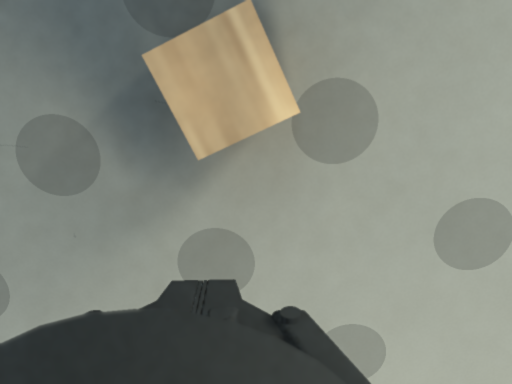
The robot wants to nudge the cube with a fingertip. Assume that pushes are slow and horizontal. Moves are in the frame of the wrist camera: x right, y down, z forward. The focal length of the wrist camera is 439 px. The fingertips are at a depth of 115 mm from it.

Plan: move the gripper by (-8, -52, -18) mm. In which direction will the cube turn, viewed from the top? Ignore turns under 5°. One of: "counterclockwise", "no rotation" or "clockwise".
clockwise
